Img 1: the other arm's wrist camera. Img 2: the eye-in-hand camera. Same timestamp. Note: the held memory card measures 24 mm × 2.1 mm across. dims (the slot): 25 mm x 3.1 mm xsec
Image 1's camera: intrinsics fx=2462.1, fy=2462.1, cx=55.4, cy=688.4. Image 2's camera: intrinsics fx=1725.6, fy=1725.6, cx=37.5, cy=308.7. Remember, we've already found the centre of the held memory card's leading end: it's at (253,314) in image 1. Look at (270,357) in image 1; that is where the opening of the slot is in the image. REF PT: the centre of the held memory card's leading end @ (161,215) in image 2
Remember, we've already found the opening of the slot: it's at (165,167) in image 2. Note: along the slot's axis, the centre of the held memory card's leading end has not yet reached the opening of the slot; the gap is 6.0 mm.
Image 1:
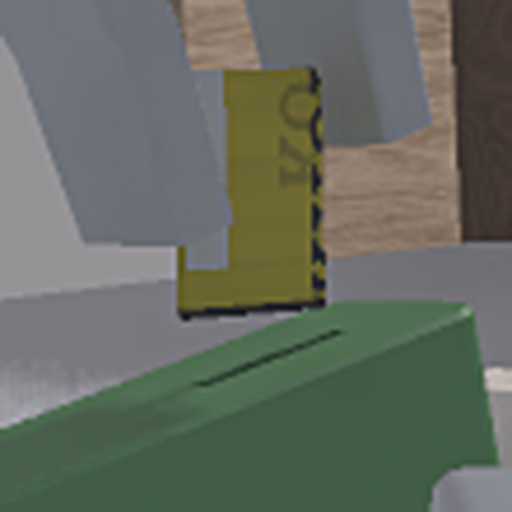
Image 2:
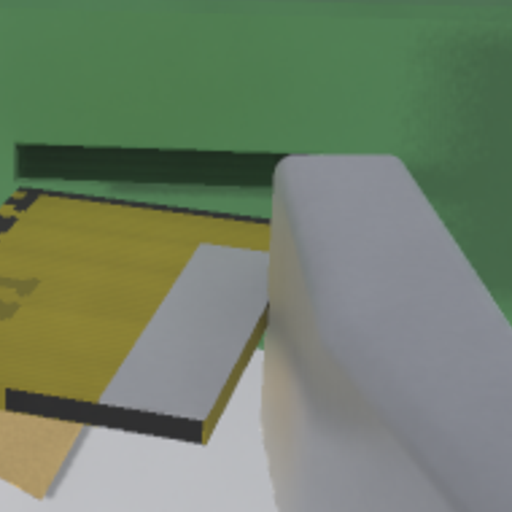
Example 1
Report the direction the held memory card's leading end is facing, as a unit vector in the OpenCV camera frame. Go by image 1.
[0.04, 0.98, 0.20]

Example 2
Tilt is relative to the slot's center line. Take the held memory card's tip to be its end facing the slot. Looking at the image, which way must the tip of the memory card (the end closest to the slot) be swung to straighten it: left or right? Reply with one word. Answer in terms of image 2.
left

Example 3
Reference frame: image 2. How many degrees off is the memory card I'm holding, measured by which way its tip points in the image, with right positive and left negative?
12.6°

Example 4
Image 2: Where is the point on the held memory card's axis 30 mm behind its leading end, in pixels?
(36,388)

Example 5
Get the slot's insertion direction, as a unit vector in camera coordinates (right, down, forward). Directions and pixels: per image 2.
[0.12, -0.45, 0.89]

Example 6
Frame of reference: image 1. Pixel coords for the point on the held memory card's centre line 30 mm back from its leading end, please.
(247,85)

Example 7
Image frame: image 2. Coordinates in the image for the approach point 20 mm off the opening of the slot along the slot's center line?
(151,271)

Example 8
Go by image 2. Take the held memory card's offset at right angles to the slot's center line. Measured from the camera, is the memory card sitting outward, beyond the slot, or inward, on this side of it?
Outward

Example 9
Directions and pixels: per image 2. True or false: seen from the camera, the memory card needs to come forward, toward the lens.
True

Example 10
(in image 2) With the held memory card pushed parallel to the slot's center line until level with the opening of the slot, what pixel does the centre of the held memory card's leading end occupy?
(165,186)

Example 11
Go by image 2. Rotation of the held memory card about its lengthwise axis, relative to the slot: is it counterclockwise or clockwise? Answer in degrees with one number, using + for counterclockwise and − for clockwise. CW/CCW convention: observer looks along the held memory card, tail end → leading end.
0.0

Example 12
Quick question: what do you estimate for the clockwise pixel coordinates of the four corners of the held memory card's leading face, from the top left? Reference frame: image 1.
(178,320), (315,308), (325,308), (188,320)

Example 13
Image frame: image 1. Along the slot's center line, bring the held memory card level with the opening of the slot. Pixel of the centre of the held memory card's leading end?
(261,357)

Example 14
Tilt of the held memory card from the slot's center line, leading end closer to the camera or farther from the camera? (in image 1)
closer

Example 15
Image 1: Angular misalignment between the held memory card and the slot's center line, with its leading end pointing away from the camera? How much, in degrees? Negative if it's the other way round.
-7.8
